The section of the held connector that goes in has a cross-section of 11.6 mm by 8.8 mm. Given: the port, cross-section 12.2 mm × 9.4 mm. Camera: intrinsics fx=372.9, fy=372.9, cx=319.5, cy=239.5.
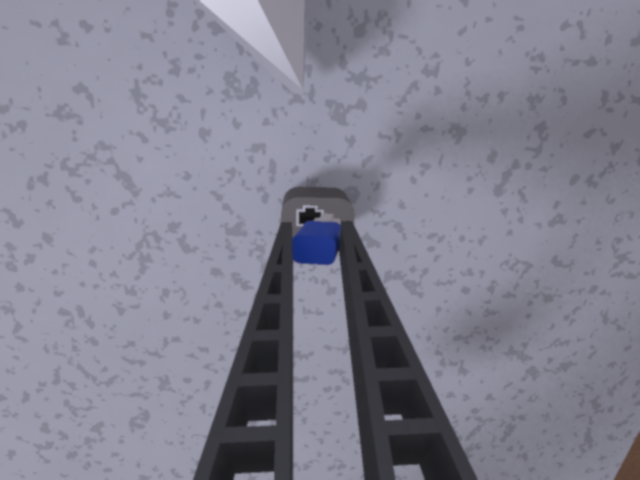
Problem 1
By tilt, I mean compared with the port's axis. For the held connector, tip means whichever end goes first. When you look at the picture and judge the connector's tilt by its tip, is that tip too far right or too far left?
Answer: The tip is too far right.
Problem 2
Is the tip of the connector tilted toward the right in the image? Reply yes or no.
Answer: yes
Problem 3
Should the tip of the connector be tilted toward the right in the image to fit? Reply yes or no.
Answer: no
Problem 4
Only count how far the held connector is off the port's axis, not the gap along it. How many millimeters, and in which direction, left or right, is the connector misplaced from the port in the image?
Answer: 8.4 mm, right
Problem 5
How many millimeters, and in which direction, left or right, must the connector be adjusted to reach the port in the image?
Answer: 8.4 mm, left
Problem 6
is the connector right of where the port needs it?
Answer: yes
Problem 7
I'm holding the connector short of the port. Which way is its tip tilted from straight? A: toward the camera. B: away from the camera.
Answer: B
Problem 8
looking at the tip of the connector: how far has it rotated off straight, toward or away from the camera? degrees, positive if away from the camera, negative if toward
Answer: +5°
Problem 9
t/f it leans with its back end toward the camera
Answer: true
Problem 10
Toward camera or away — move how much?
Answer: 2.0 mm away from the camera.
